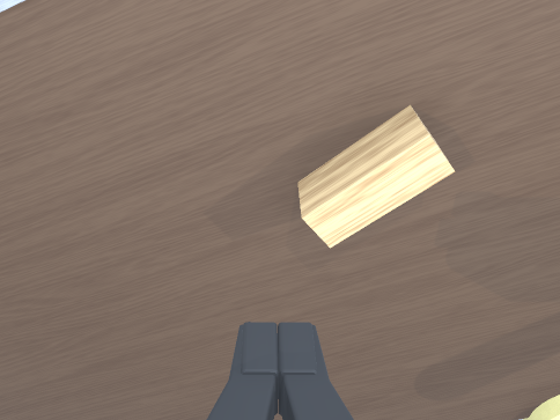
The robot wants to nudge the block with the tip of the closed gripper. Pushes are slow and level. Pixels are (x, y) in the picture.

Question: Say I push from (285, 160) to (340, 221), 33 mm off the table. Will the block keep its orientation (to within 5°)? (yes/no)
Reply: no
